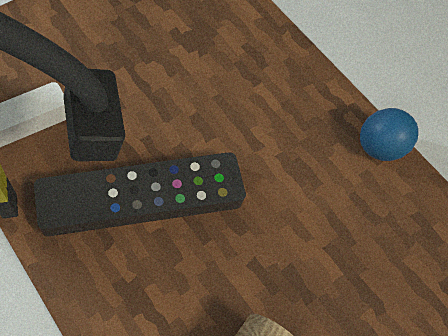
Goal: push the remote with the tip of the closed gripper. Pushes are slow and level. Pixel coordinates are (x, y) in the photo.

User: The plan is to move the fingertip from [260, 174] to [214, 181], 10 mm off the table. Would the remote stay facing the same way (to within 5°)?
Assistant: Yes
